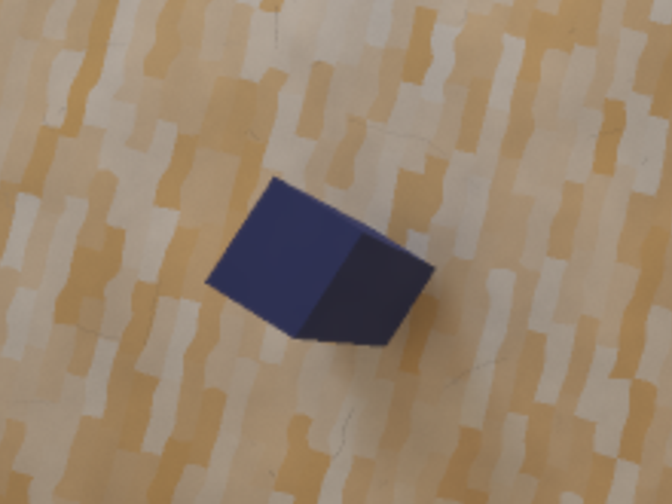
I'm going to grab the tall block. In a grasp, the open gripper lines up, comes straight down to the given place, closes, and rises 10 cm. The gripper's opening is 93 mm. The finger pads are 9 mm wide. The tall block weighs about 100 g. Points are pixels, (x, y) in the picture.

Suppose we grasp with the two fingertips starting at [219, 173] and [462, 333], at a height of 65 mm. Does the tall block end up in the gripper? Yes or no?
Yes
